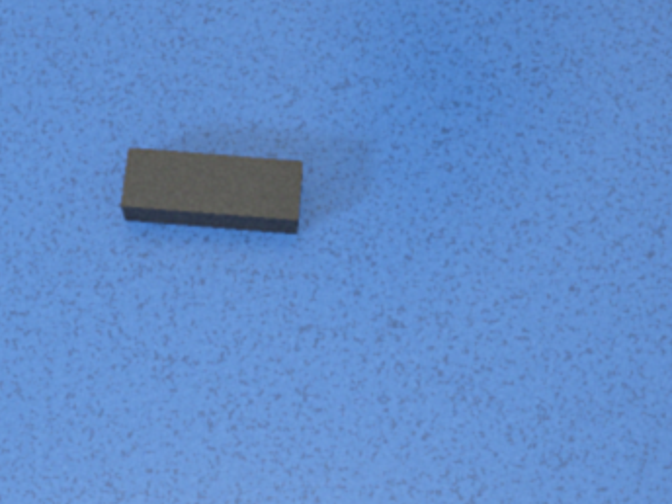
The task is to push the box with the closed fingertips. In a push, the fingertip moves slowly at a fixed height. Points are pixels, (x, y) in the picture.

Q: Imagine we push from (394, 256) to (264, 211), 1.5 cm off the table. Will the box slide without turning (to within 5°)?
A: Yes
